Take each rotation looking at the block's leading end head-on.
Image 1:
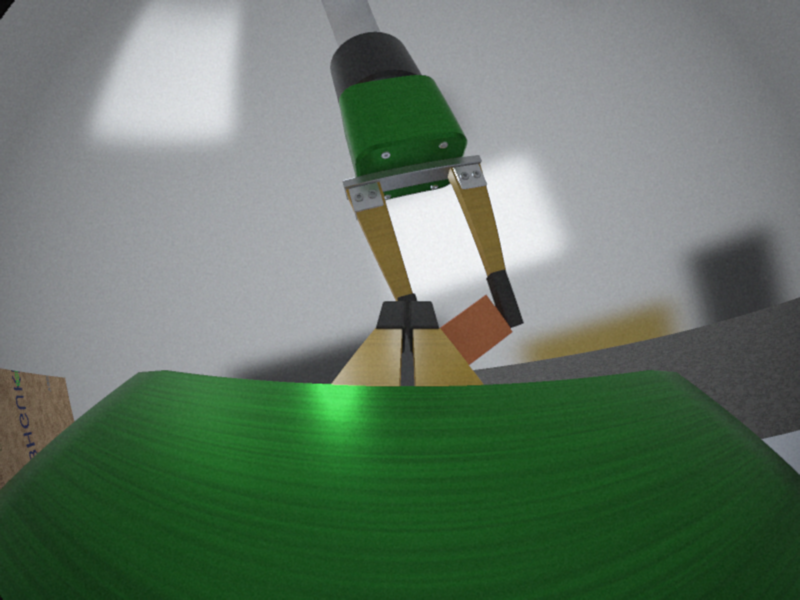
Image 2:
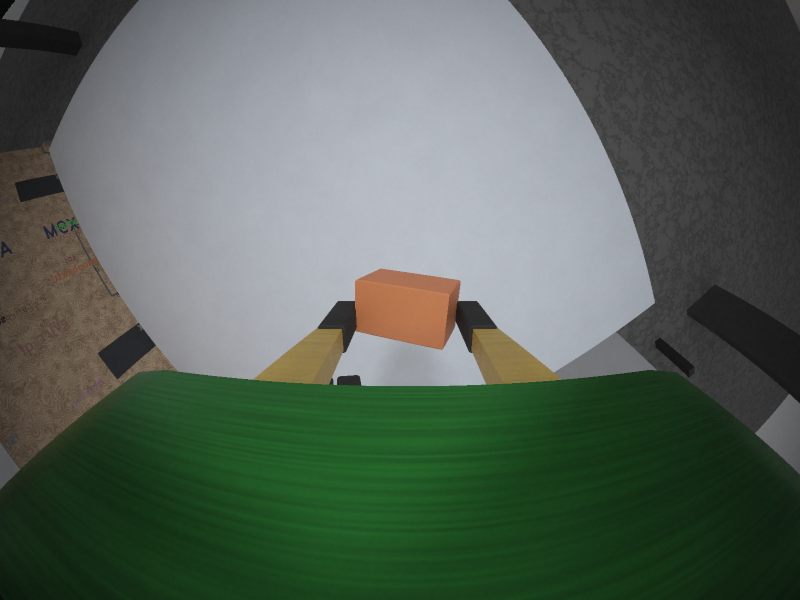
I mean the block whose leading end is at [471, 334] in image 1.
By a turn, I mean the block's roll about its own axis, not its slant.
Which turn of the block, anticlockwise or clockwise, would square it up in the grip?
clockwise

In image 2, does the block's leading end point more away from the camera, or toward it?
away
